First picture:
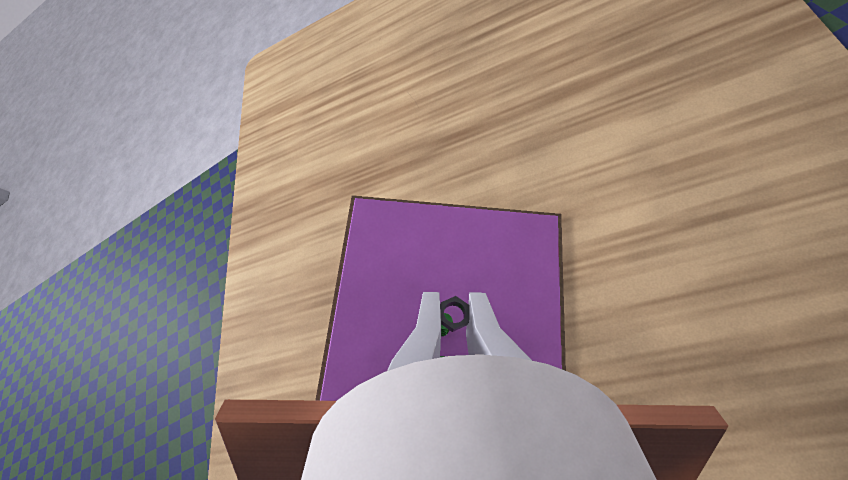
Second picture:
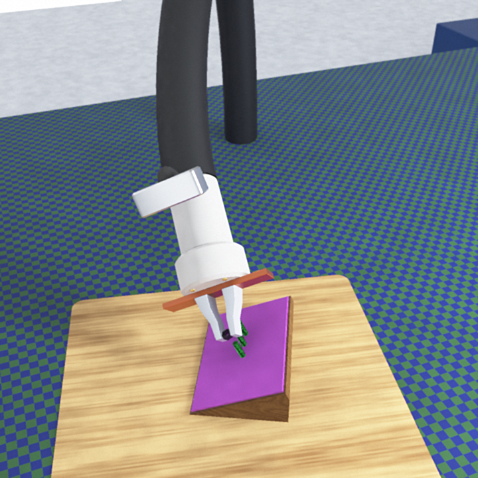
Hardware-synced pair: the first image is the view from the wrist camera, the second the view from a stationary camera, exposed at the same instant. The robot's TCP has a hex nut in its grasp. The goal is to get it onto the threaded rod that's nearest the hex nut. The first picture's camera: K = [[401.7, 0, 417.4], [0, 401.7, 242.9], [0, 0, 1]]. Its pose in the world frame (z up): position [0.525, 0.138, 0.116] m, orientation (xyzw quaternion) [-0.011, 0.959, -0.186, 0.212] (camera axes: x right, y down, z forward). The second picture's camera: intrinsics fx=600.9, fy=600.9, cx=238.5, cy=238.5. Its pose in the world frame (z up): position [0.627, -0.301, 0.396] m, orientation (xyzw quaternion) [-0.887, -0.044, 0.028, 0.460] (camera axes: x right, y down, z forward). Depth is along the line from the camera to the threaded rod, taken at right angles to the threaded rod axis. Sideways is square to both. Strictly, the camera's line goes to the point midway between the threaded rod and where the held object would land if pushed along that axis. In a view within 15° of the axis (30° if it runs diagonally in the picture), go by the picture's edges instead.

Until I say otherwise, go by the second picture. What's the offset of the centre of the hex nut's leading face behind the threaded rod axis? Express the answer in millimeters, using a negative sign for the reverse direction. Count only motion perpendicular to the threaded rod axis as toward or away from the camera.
+1

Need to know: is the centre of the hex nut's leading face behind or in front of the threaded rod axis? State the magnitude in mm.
behind, 1 mm

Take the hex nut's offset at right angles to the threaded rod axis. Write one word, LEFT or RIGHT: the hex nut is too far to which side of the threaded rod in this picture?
LEFT
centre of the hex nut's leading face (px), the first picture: (453, 315)
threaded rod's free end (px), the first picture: (444, 320)
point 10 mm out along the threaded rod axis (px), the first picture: (446, 315)
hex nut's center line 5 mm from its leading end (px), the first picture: (454, 312)
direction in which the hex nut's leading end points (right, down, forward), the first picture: [-0.02, 0.40, 0.92]
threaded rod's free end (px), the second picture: (235, 342)
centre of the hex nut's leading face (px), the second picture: (228, 336)
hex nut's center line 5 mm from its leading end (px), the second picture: (226, 333)
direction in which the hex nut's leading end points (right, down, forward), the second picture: [0.43, 0.73, 0.53]
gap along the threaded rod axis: 10 mm
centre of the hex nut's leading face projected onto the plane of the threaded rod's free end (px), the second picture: (233, 343)
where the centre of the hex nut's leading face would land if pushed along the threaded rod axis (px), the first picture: (451, 321)
